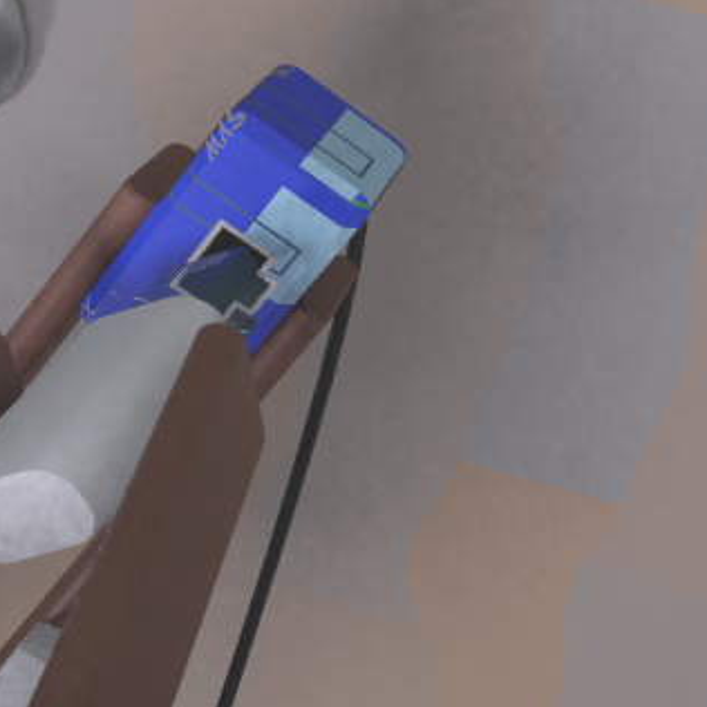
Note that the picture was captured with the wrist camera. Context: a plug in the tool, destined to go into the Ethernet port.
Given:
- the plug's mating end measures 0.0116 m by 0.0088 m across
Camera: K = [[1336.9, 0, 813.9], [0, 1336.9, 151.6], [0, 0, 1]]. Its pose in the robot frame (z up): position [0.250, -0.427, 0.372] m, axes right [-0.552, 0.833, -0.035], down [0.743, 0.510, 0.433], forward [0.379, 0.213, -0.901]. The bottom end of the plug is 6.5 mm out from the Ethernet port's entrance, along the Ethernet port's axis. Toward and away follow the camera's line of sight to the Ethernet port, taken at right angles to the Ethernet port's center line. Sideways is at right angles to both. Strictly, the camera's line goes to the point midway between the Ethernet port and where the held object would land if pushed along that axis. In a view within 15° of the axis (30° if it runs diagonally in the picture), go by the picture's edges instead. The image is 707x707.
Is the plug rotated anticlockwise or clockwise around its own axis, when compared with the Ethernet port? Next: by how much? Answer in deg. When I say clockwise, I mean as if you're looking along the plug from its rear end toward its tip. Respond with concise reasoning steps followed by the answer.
Across its tip, its midline runs from (201, 248) to (236, 306)
Matched to the Ethernet port, that would run from (189, 257) to (249, 298)
So it's rolled about 30° clockwise
Final answer: Clockwise, 30°

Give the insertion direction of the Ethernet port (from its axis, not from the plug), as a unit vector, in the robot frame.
[0.00, 0.00, -1.00]

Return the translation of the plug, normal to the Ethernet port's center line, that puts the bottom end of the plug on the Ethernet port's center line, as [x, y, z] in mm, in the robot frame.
[4.1, -0.8, 0.0]

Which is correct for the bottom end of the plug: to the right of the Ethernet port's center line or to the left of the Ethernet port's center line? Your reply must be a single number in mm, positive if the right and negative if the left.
0.2

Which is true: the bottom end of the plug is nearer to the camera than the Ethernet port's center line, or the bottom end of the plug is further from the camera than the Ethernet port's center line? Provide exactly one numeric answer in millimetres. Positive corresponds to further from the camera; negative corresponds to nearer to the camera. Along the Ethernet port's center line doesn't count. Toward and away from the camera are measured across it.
-4.2
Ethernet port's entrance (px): (222, 271)
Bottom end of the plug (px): (219, 277)
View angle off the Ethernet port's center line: 39°
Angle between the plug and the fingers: 10°
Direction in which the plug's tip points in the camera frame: [0.03, -0.43, 0.90]
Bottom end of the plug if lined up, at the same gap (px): (200, 297)
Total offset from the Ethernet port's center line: 4.2 mm
